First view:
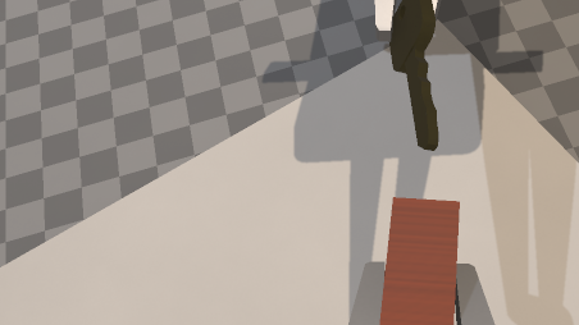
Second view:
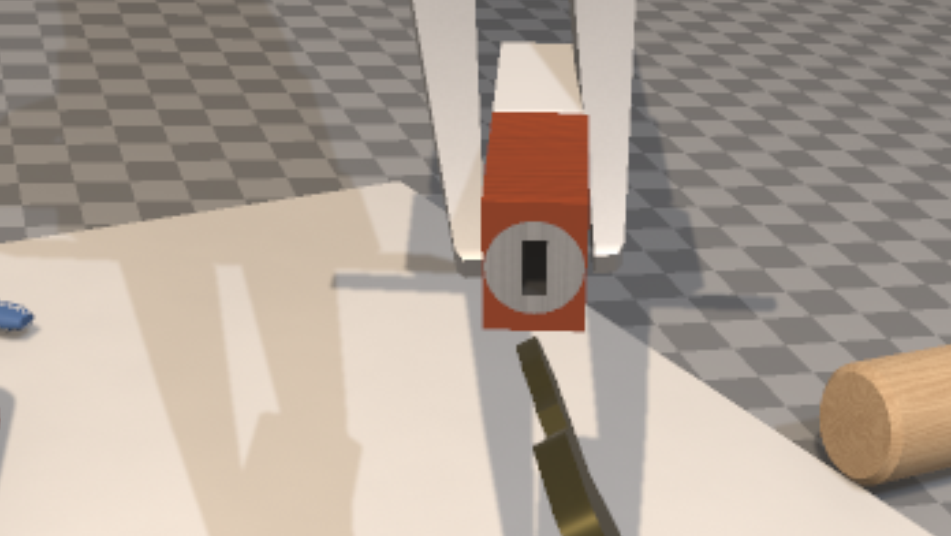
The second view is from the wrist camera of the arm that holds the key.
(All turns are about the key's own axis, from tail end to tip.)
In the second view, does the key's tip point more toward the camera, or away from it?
Away
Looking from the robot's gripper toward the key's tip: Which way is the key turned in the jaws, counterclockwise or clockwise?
Counterclockwise
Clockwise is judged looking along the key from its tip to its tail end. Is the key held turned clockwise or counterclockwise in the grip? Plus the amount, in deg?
Clockwise, 24°
